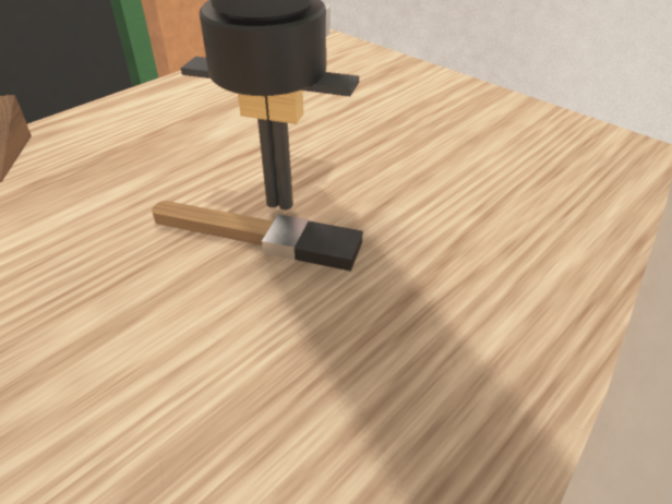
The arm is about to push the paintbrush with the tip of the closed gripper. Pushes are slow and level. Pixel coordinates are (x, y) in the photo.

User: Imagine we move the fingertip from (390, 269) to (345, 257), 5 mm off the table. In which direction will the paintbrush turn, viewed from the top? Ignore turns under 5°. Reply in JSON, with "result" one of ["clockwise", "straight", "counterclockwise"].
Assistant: {"result": "straight"}
